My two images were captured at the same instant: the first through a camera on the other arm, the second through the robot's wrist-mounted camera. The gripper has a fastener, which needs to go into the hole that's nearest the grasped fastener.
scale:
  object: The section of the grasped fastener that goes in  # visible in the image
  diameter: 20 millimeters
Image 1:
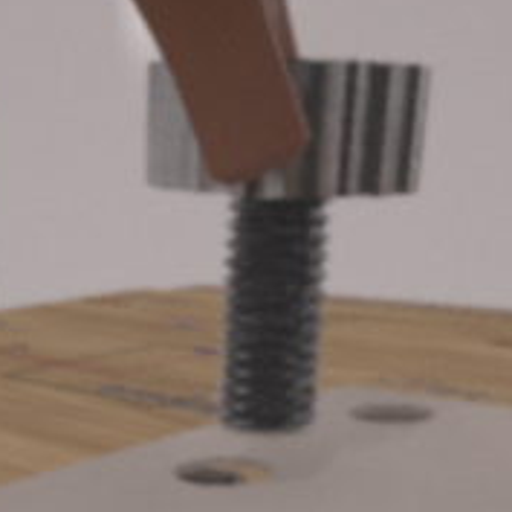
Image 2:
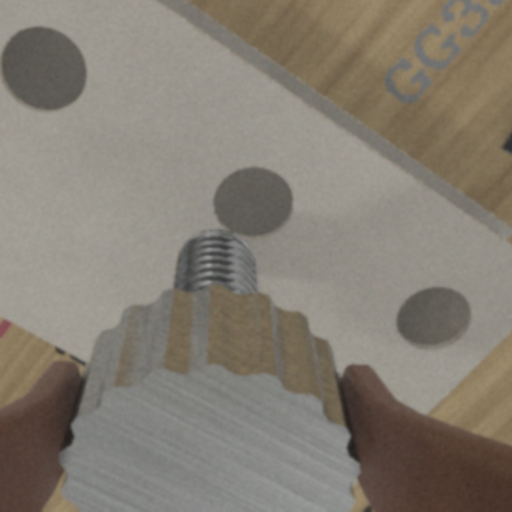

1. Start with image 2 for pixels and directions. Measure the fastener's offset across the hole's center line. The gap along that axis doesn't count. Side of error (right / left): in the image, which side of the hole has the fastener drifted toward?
Left
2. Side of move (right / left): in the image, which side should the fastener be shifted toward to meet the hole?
Right
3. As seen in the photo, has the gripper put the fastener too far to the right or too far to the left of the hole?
It has put it too far to the left.
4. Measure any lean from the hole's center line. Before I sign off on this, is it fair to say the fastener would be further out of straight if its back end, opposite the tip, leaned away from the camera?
Yes
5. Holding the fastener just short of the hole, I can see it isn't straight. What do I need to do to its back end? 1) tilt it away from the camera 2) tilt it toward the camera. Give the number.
2
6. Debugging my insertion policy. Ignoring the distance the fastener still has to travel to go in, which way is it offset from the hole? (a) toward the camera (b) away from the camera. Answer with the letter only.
b
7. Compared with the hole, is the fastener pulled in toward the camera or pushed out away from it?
Pushed out
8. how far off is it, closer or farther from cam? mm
farther, 9 mm
